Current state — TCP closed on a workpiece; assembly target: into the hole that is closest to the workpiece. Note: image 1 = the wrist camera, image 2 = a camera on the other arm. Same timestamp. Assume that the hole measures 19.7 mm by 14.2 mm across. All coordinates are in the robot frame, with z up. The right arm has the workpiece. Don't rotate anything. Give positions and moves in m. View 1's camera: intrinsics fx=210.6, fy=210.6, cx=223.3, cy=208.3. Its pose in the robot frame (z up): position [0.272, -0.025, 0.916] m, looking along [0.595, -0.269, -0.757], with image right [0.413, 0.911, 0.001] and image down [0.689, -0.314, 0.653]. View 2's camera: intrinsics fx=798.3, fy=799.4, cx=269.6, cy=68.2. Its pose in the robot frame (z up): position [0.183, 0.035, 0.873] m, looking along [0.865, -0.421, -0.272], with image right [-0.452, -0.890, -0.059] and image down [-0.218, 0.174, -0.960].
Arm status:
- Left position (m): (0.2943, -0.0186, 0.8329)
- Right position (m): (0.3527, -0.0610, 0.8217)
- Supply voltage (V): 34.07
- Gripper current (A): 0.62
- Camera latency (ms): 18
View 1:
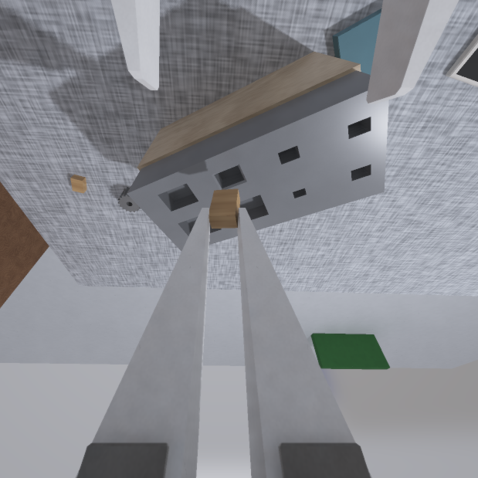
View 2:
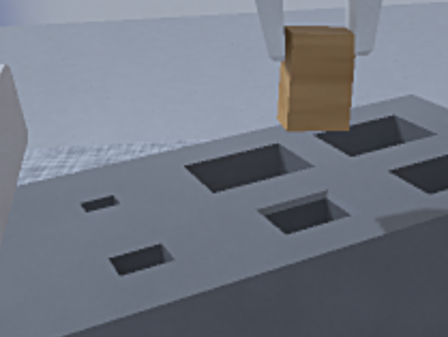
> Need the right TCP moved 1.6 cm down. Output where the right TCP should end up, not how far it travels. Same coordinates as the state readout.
(0.3527, -0.0610, 0.8057)
